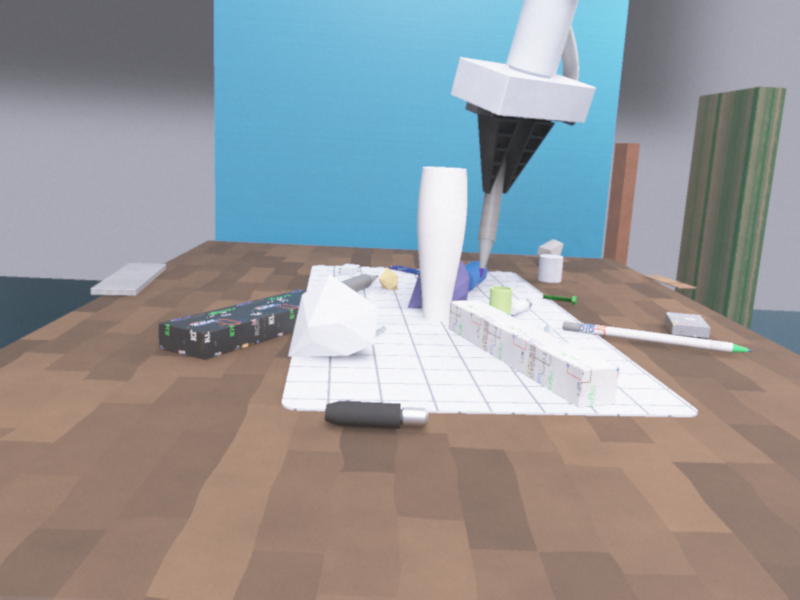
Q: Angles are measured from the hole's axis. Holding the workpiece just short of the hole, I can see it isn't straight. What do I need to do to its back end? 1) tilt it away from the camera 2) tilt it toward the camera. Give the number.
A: 2
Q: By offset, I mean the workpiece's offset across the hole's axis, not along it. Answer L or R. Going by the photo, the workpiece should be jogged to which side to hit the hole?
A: R
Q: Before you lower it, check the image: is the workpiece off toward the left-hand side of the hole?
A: Yes
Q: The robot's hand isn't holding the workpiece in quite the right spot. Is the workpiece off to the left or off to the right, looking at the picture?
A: It's off to the left.
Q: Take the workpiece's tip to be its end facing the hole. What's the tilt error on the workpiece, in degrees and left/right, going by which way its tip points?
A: 4° left
